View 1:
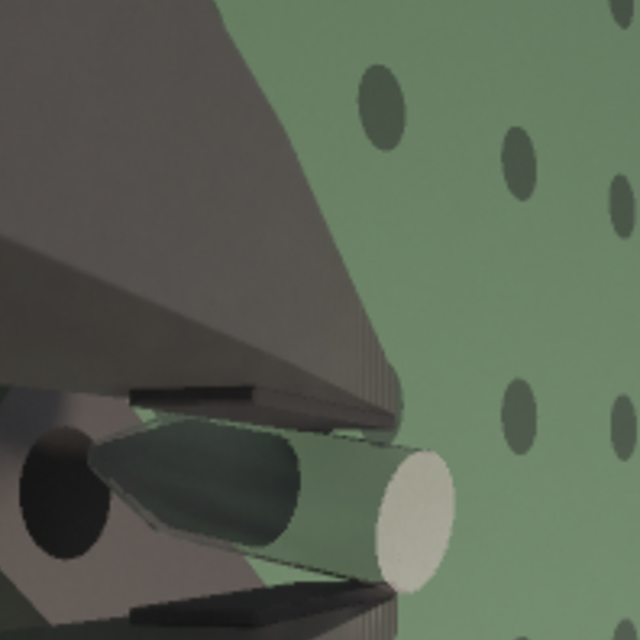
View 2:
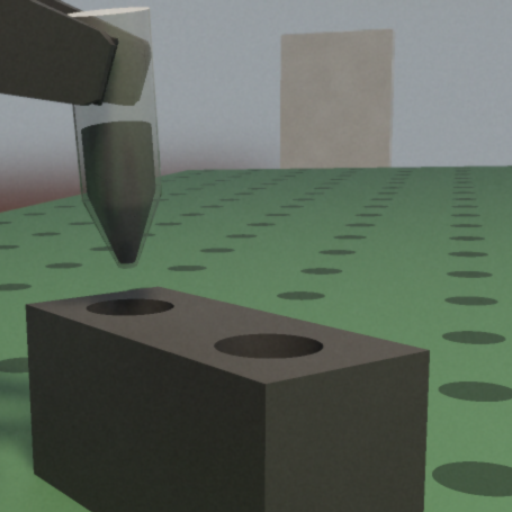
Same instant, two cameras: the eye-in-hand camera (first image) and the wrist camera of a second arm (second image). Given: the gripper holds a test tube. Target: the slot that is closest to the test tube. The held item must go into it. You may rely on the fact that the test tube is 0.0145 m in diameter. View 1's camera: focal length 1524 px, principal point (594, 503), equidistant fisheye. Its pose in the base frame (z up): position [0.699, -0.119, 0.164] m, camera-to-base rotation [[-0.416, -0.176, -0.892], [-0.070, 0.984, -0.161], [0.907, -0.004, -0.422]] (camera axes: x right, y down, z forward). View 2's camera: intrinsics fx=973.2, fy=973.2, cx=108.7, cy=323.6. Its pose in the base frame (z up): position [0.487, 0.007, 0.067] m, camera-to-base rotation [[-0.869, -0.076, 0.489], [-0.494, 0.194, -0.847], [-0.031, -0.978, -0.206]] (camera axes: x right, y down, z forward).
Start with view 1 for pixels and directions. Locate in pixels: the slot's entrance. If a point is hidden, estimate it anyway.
(66, 493)
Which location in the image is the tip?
(97, 455)
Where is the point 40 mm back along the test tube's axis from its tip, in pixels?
(379, 514)
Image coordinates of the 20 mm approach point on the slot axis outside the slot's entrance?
(192, 491)
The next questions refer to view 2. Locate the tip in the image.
(127, 265)
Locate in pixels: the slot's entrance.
(130, 306)
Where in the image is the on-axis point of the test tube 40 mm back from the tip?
(108, 39)
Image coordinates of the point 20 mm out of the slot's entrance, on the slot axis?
(127, 195)
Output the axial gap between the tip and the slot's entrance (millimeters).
6.8 mm
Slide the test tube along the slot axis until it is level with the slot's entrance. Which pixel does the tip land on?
(128, 302)
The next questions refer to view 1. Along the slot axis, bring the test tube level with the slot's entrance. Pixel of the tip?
(56, 456)
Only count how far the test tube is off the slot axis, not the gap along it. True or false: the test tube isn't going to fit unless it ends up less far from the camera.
False
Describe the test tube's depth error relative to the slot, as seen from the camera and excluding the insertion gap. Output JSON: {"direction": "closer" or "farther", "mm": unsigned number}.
{"direction": "closer", "mm": 1.6}
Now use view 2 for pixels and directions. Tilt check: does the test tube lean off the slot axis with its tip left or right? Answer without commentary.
right
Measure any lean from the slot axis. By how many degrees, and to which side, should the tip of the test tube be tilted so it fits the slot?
3.0° to the left
